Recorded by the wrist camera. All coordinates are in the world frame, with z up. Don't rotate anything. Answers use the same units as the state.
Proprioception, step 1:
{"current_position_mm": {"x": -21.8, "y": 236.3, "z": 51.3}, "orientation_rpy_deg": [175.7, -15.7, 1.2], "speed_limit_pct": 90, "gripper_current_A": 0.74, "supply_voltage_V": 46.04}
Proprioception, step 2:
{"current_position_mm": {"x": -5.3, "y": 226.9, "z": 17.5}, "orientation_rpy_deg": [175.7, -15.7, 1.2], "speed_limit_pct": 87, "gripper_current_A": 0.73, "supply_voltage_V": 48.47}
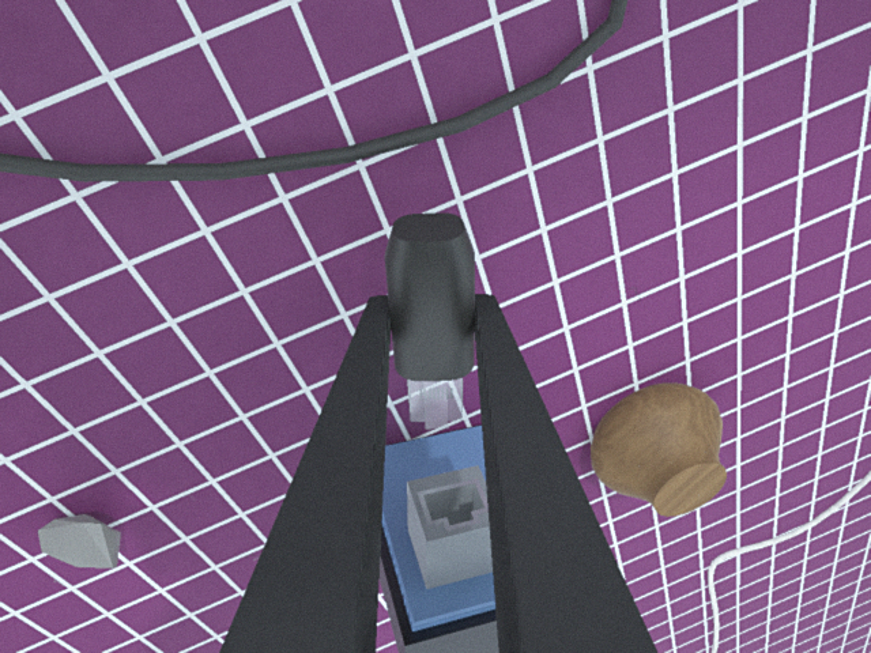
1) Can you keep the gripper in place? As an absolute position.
{"x": -5.3, "y": 226.9, "z": 17.5}
